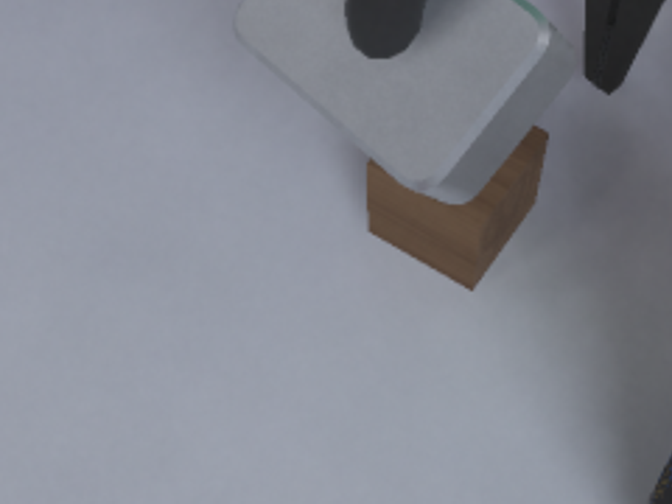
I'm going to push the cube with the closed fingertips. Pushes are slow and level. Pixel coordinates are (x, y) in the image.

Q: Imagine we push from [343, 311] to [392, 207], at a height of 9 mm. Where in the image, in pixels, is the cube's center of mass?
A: [455, 183]

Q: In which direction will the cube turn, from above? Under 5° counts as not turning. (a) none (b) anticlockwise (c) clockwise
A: c
